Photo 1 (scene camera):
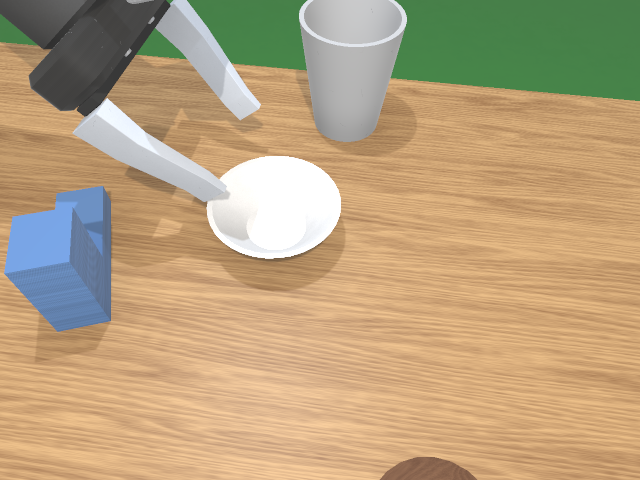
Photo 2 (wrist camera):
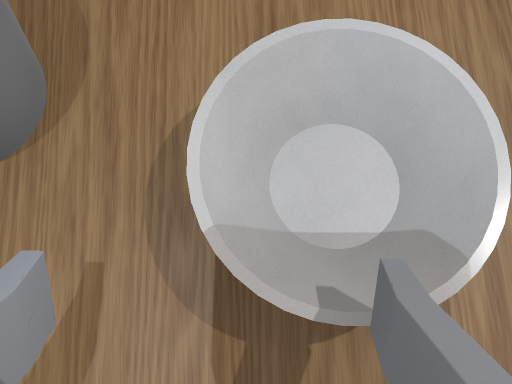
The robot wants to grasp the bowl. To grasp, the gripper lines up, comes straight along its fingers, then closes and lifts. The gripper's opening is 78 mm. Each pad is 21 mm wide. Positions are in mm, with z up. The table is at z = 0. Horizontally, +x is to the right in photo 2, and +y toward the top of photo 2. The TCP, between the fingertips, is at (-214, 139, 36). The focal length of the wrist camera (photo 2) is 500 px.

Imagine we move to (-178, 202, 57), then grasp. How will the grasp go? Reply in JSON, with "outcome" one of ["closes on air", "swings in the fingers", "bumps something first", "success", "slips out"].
{"outcome": "closes on air"}

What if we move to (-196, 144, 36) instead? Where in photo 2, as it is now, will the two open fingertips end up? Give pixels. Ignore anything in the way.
(128, 269) and (448, 276)

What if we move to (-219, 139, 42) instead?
(19, 286) and (360, 294)

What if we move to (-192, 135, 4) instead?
(164, 311) and (424, 317)

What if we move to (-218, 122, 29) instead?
(38, 364) and (356, 371)

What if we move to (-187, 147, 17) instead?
(178, 266) and (455, 272)

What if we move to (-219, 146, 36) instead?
(34, 263) and (354, 270)
